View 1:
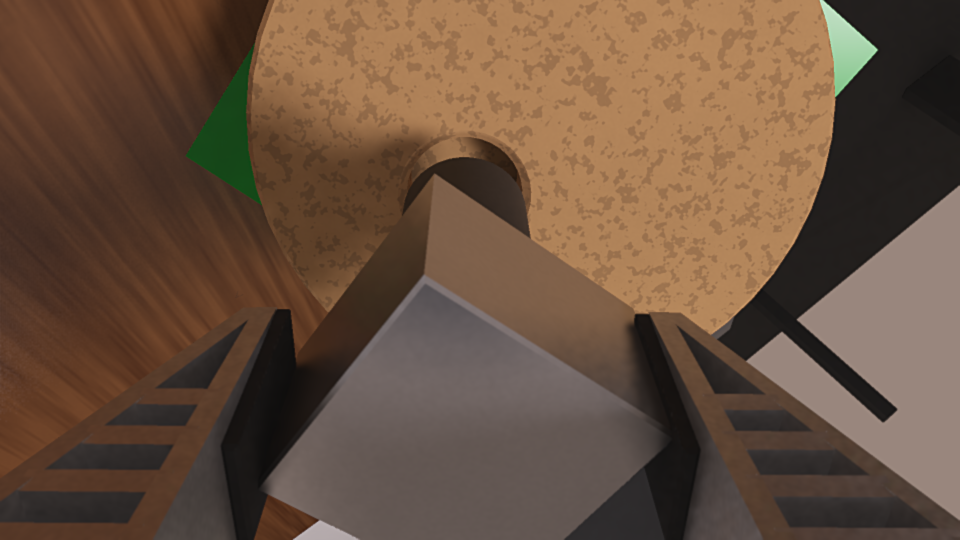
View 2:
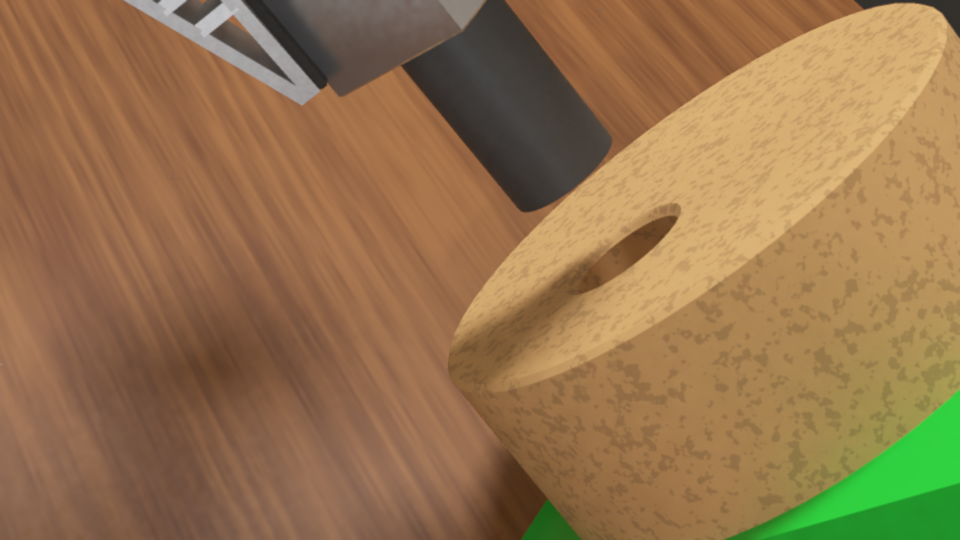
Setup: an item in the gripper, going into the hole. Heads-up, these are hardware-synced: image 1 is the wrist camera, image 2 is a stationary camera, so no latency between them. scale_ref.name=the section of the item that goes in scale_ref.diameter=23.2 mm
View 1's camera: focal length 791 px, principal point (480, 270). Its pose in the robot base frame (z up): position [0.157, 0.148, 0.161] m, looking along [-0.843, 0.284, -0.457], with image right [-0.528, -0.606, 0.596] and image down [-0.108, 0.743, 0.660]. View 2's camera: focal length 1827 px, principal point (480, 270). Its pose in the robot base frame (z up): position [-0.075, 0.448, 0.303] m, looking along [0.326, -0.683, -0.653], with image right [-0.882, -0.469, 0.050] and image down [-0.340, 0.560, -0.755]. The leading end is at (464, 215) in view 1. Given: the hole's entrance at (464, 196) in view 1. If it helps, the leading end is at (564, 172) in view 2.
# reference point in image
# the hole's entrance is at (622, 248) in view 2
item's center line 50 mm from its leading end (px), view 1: (463, 370)
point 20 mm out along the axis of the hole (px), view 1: (465, 228)
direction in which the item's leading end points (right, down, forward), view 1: [-0.01, -0.47, 0.88]
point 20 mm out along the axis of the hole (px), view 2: (562, 170)
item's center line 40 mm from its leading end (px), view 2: (438, 15)
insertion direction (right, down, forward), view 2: [0.61, 0.76, 0.23]
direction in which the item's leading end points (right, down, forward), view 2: [0.61, 0.73, 0.31]
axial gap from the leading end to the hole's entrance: 18.8 mm
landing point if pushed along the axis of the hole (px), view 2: (621, 245)
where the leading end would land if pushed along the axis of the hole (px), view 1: (464, 186)

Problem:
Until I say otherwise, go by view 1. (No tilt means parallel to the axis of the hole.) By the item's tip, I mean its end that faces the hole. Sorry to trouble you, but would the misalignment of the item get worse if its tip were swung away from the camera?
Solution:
No

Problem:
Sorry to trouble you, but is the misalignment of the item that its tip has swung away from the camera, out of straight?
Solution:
No

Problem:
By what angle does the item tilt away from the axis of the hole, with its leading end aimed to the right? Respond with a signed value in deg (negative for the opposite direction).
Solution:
1

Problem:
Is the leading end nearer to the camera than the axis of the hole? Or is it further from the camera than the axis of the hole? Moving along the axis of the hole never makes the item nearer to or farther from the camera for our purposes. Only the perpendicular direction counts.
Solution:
nearer

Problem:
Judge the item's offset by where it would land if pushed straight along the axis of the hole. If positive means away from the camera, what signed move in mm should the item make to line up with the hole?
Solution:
+2.2 mm

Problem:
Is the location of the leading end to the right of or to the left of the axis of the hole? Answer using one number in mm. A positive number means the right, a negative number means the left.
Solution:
0.0
